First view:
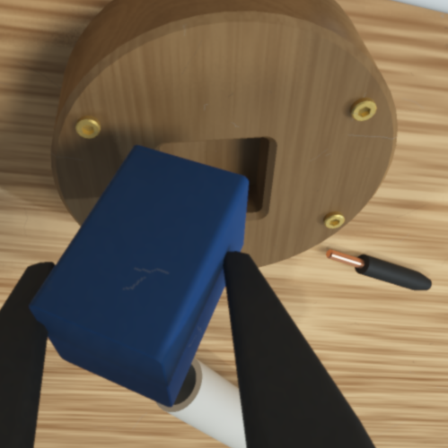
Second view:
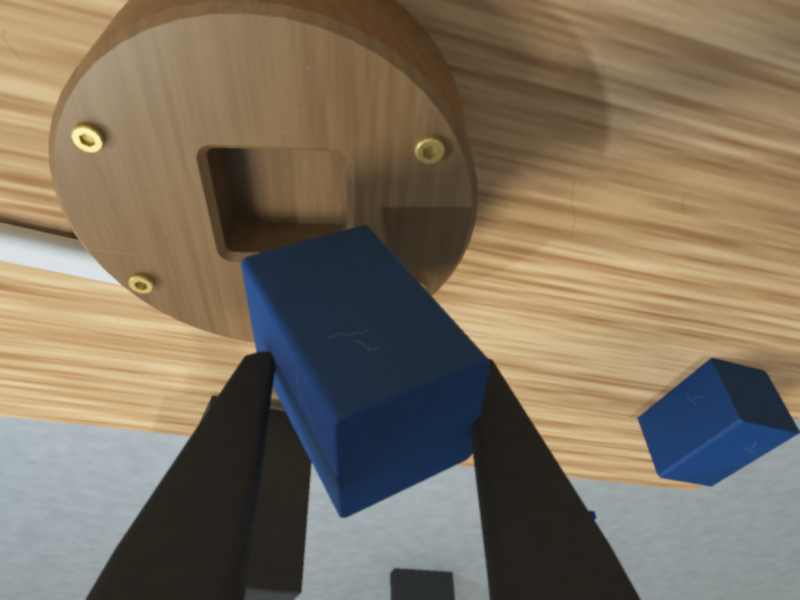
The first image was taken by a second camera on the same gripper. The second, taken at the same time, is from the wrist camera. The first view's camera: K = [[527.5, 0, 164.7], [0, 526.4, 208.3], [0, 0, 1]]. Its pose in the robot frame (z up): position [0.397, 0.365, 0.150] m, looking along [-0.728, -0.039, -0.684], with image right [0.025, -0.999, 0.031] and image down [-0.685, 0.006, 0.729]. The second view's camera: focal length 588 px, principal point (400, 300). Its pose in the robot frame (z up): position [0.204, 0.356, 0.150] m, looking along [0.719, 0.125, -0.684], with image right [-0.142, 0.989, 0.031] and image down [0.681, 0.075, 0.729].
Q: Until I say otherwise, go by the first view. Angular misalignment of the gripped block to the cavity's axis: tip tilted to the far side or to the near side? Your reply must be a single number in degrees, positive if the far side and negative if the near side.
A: -5
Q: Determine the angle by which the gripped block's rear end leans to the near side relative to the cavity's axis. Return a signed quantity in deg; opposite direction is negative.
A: -5
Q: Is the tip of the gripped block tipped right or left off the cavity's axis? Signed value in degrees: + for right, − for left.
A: 27
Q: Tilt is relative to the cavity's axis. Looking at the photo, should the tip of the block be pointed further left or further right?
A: It should be pointed further left.
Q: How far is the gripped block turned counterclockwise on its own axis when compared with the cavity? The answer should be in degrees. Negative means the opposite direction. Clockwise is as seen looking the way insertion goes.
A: 0
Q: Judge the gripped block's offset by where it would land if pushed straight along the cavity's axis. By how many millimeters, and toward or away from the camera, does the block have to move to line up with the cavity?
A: 11.7 mm away from the camera.
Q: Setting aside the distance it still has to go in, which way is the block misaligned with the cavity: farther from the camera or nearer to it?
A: Nearer
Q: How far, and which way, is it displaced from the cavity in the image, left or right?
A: 6.7 mm left
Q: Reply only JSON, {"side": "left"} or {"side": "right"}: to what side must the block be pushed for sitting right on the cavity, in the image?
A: {"side": "right"}
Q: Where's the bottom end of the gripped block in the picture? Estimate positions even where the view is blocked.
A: (191, 197)
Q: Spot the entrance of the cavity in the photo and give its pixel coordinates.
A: (214, 184)
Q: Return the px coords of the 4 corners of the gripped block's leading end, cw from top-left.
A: (132, 142), (249, 176), (243, 247), (145, 214)
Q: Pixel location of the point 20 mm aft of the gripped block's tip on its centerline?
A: (157, 260)
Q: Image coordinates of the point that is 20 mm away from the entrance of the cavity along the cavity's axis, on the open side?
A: (221, 237)
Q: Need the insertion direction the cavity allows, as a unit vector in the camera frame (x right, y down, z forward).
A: [-0.03, -0.73, 0.68]
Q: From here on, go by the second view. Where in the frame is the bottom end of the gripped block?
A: (311, 292)
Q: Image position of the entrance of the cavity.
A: (281, 210)
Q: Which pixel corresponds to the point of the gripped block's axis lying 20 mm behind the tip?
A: (349, 348)
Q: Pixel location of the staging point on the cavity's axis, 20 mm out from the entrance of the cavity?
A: (271, 270)
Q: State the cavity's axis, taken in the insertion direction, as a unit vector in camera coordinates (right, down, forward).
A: [-0.03, -0.73, 0.68]
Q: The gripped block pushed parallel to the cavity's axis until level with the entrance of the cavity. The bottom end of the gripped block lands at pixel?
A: (316, 247)
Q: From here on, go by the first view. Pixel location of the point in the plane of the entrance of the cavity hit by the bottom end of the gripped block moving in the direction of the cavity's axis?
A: (187, 157)
